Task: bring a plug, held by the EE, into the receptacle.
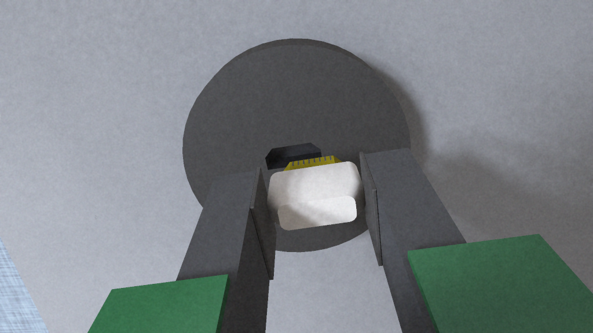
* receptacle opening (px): [293, 155]
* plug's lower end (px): [313, 169]
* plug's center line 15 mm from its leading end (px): [315, 189]
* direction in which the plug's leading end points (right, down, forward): [0.00, -0.39, 0.92]
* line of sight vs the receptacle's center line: 24.7 degrees
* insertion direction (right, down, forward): [0.00, -0.44, 0.90]
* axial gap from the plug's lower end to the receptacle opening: 17.3 mm
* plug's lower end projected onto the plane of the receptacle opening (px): [311, 148]

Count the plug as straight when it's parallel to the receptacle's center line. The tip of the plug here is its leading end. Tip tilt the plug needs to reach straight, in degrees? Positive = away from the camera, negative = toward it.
-3.1°

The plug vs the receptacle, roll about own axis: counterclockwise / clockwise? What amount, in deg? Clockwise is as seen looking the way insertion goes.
0.0 degrees

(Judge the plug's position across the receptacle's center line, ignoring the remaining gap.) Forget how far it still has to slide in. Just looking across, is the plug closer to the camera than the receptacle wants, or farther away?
closer

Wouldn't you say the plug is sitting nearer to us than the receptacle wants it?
Yes
